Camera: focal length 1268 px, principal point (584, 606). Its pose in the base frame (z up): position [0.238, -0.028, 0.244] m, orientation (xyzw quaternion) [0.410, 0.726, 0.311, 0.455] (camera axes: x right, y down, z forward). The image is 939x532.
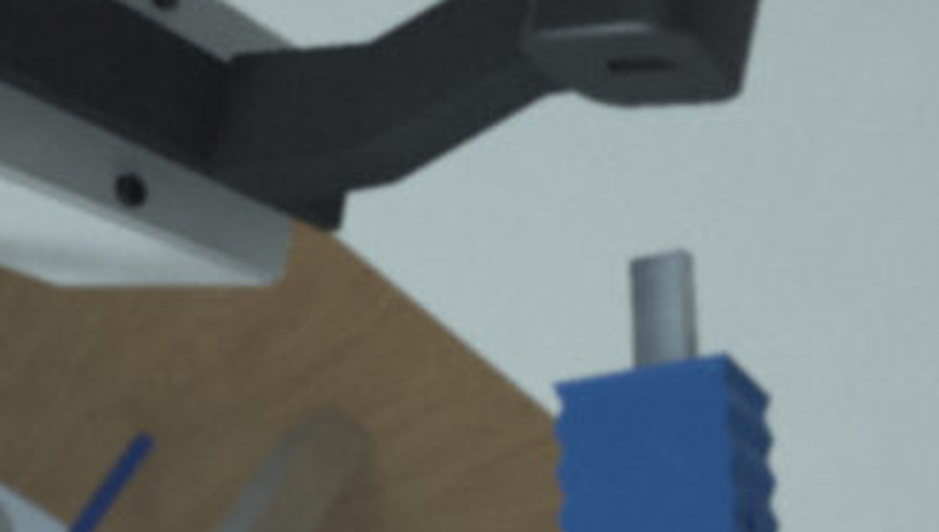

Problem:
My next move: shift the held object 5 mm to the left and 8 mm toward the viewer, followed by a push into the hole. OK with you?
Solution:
Not yet. Tilt the held object's tail end 14° to the left and 10° away from the viewer, pivoting on its tip. Roll it 10° anticlockwise, as seen from its tail end. Then make that move, and guide it straight in.
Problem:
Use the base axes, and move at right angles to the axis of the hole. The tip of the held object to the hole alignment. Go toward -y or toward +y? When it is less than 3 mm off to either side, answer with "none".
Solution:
-y
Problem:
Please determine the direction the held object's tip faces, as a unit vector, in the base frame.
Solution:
[-0.17, -0.49, -0.85]
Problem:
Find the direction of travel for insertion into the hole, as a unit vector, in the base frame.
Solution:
[-0.38, -0.29, -0.88]
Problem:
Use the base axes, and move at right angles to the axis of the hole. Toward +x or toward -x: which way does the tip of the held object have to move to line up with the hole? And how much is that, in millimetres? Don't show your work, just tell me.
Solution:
-x, 6 mm
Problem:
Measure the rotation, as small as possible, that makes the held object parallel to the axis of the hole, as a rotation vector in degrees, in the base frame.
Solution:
[11, 10, -8]
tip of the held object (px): (657, 256)
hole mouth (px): (639, 65)
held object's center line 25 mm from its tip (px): (671, 505)
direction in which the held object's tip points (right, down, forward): [-0.04, -0.99, 0.14]
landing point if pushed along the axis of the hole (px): (687, 109)
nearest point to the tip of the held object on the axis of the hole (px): (607, 223)
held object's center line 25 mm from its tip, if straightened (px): (606, 505)
